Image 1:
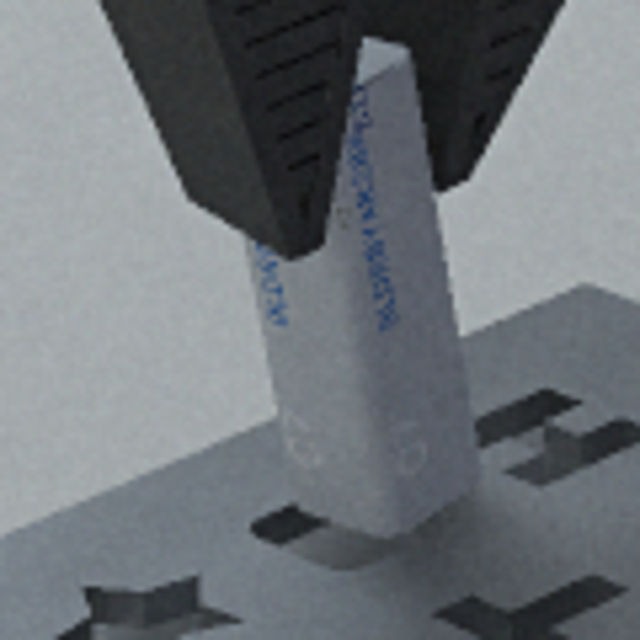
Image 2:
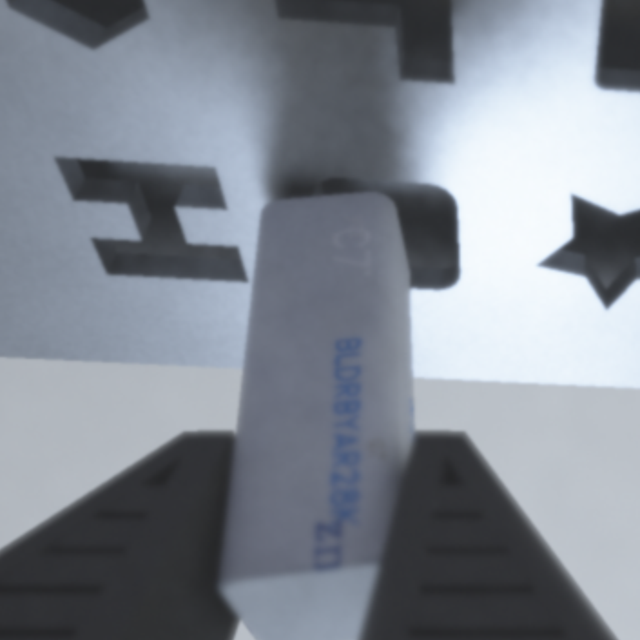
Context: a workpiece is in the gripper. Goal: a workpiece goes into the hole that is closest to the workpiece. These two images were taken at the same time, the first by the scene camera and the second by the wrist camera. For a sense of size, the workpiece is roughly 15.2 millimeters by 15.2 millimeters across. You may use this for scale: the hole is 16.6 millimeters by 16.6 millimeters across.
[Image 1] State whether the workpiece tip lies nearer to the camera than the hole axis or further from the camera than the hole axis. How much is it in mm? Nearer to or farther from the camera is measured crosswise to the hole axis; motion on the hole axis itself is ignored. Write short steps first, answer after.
Image 1: tip at [390, 492], hole at [350, 524]
Image 2: tip at [338, 245], hole at [390, 237]
Let g be the gap along the axis, d the offset away from image 1's camera, and s the offset to the right in image 1
s ≈ 4.2 mm
In image 1 it looks 3.0 mm out along the axis: 0.9 g + 0.44 d = 3.0
In image 2 it looks -5.8 mm across the axis (right is positive): -0.46 d - 0.89 s = -5.8
Solving: g = 1.1 mm, d = 4.5 mm
So: Further, 4.5 mm

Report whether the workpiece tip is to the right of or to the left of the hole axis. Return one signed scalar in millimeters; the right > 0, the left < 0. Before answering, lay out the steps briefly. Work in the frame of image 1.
Tip at [390, 492], hole at [350, 524]
Gap along the axis ≈ 1.2 mm
Pushed straight in, it lands at [390, 502]
Its miss has a component of 41.3 px to the right
Scale that way ≈ 9.83 px/mm
Offset = 41.3 / 9.83 = 4.2 mm
So: 4.2

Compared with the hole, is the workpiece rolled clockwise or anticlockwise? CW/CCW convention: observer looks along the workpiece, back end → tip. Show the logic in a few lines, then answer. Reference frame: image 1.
Across its tip, its midline runs from [343, 525] to [436, 459]
Matched to the hole, that would run from [338, 524] to [440, 461]
So it's rolled about 5° anticlockwise
So: Anticlockwise

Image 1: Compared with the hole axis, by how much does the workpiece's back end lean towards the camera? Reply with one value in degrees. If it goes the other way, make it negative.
5

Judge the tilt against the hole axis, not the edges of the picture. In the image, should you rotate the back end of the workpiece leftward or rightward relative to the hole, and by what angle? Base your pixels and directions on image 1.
Rightward, 6°

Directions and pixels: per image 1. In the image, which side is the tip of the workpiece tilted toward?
Right
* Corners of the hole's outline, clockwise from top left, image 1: [235, 528], [356, 474], [465, 520], [344, 576]
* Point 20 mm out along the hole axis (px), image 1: [338, 343]
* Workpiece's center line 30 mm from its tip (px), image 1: [342, 233]
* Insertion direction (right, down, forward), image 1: [0.07, 0.86, 0.50]
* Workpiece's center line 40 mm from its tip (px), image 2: [329, 531]
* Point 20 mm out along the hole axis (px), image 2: [368, 361]
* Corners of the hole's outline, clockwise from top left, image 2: [309, 175], [457, 185], [461, 292], [330, 284]
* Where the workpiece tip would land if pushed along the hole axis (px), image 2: [340, 238]

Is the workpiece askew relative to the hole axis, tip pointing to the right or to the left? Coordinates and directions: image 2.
Left

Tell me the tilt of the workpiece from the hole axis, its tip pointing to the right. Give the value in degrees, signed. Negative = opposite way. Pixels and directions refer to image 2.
-7
